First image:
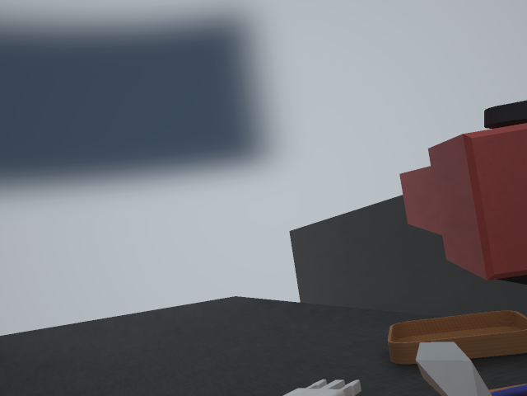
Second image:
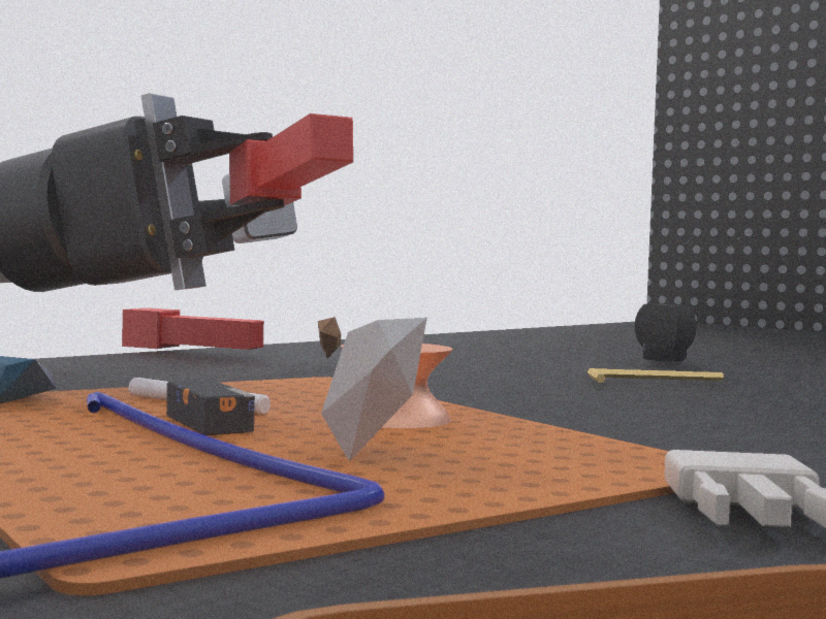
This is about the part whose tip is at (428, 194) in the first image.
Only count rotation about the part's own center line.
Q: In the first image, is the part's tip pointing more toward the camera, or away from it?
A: Away
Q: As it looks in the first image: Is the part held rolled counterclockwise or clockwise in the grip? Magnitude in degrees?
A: Counterclockwise, 9°
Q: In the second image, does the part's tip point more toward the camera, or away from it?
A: Toward
